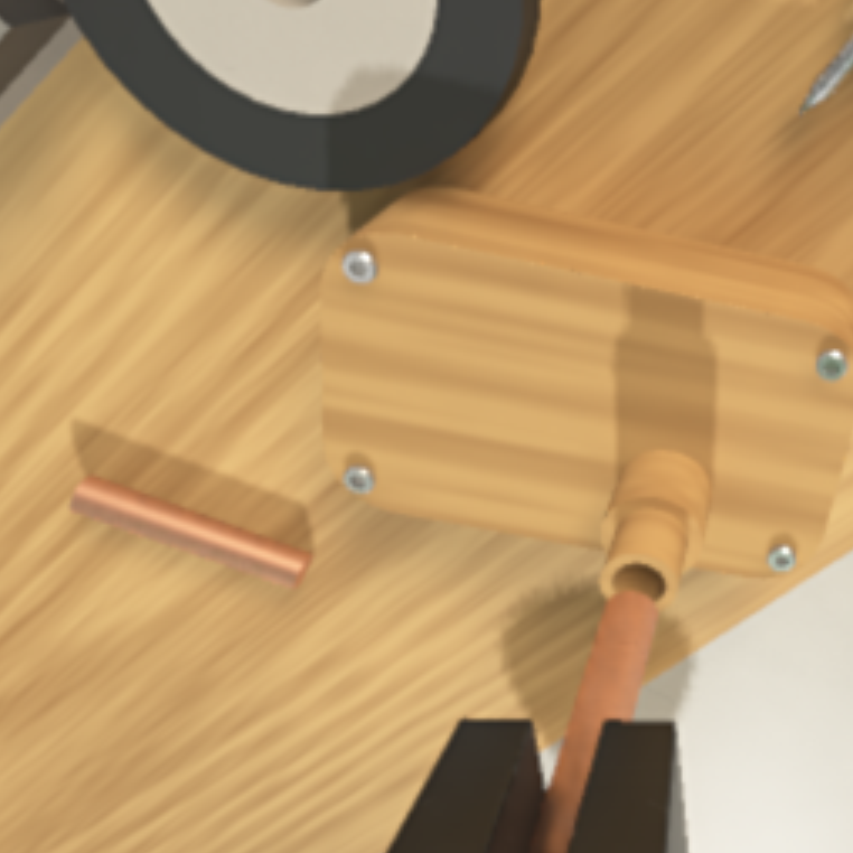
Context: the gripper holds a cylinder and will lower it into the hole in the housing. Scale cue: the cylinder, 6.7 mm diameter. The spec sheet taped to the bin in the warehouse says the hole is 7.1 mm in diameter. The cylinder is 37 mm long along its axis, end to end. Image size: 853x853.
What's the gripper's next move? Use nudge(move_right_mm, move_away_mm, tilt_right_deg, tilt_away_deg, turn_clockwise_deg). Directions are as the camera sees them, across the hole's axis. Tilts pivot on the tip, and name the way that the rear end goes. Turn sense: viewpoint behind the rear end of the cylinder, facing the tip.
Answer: nudge(0.0, 0.0, 0, 0, 0)
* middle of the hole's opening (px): (639, 584)
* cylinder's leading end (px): (631, 612)
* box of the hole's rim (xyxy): [611, 563, 666, 605]
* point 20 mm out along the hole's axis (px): (606, 700)
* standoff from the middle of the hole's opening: 5 mm
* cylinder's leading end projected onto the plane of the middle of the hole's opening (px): (639, 584)
